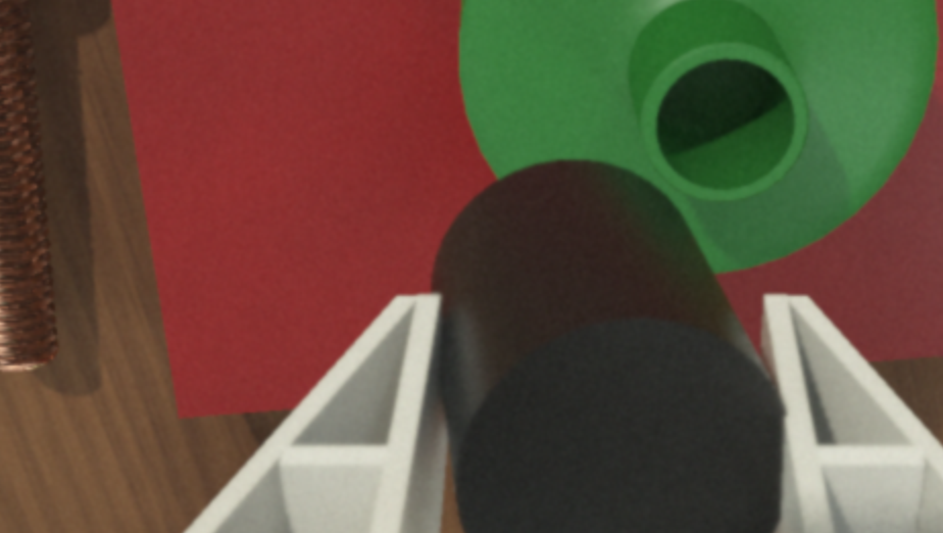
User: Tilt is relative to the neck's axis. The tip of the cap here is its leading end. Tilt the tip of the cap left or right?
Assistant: Right

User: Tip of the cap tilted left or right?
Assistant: Left

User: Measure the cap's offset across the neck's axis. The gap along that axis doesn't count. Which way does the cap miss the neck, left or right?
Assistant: left

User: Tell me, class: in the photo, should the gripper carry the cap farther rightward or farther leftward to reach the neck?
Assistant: It should carry it farther rightward.

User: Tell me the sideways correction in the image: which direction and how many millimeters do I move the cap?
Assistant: Right, 16.2 mm
